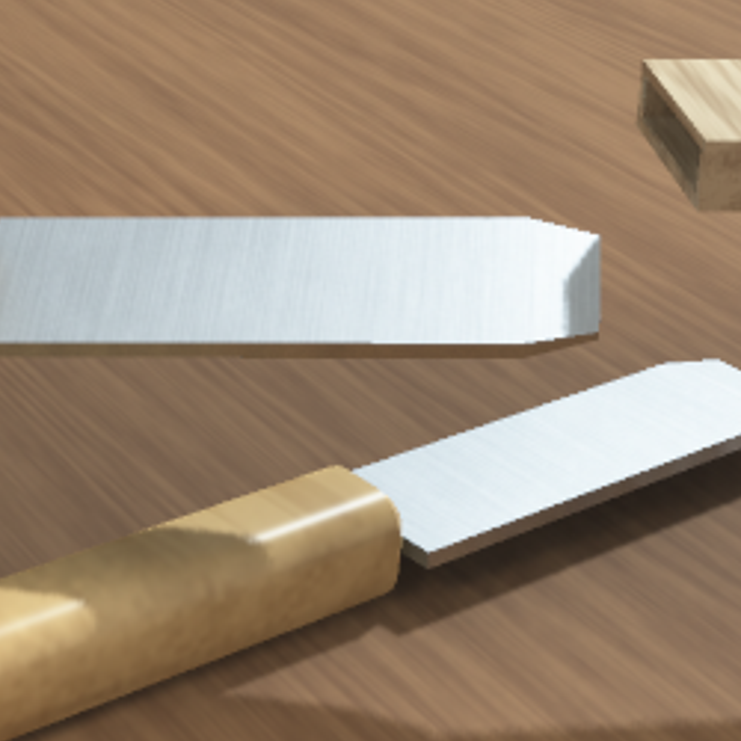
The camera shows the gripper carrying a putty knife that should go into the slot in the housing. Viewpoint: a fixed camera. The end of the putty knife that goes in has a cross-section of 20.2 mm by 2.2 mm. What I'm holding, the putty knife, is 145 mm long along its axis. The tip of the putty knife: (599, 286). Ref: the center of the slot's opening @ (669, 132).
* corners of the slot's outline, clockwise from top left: (644, 77), (699, 150), (695, 191), (640, 116)
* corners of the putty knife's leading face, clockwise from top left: (600, 235), (600, 243), (599, 339), (599, 332)
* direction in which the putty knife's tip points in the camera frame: [1.00, 0.00, -0.07]
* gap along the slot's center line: 0.61 cm
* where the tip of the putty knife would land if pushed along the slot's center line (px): (655, 285)
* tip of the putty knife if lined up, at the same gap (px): (612, 132)
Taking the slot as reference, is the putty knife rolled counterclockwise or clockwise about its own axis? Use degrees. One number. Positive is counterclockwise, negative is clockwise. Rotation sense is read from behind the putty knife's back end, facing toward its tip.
-18
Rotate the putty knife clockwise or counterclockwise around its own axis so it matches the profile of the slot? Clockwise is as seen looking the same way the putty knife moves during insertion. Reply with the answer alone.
counterclockwise
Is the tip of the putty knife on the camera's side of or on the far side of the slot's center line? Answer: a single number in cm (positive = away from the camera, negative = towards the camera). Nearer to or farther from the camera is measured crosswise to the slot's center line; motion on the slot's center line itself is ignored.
0.57
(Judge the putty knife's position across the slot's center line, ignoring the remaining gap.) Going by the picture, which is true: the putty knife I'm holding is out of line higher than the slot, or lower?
lower
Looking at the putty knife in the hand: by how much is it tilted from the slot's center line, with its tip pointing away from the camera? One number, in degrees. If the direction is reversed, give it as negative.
-14
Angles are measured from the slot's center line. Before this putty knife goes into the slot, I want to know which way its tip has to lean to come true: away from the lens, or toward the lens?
Away from the lens
